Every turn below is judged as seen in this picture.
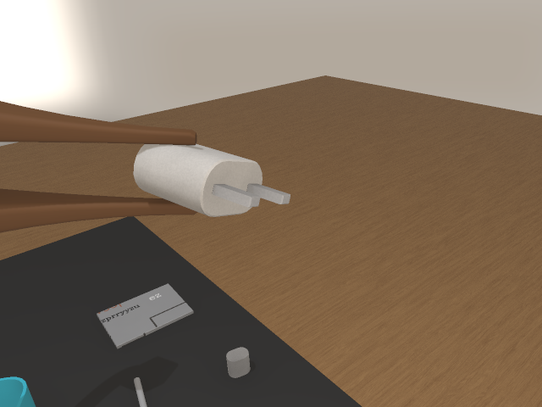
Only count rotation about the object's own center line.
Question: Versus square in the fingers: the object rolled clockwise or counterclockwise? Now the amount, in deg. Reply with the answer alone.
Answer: 18° clockwise
